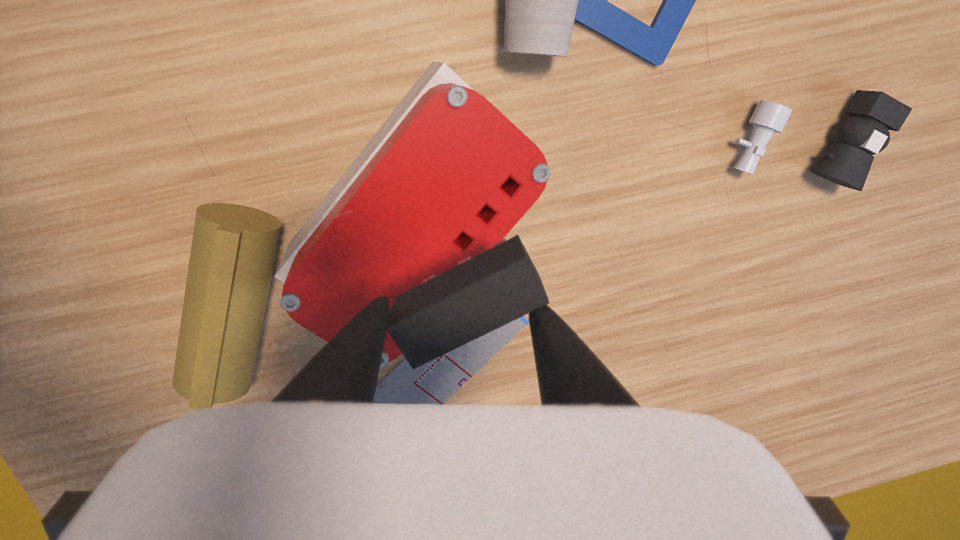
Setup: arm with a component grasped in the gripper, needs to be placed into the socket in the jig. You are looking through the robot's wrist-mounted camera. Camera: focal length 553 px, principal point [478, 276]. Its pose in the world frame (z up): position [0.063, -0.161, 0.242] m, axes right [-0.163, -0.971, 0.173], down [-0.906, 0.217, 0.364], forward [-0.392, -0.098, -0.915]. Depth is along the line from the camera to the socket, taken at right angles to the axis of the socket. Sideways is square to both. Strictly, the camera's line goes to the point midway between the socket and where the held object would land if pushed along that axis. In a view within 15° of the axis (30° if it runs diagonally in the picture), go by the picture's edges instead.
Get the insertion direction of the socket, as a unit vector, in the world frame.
[0.00, 0.00, -1.00]
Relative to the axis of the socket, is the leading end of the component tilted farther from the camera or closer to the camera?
farther
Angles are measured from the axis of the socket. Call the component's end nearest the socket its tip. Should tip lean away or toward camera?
toward
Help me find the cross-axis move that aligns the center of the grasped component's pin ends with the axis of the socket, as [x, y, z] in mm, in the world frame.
[6.6, -11.8, 0.0]
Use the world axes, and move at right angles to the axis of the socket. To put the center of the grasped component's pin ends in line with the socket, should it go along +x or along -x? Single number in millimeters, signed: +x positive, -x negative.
6.6
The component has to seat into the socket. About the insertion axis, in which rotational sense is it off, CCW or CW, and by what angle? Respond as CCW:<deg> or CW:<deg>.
CW:21
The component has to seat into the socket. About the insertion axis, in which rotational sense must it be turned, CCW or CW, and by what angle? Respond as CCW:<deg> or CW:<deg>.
CCW:21
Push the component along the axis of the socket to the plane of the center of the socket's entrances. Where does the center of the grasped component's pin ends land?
[456, 240]
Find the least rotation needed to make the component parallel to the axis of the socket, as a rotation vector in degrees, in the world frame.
[8, -3, 0]
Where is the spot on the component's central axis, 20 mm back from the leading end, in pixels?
[466, 288]
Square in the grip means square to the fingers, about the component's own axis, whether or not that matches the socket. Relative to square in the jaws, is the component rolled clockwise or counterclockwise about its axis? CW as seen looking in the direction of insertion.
counterclockwise
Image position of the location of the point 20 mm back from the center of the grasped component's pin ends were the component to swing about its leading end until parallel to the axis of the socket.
[478, 290]
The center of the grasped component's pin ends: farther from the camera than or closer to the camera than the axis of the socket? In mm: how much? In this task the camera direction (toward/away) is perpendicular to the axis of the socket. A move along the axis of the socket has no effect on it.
2.5 mm farther
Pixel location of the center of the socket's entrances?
[487, 214]
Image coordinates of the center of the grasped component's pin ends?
[466, 264]
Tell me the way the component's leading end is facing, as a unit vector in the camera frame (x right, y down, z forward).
[-0.02, -0.35, 0.94]
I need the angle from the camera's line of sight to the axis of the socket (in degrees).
19
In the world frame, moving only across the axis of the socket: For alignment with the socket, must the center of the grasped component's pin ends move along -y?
yes
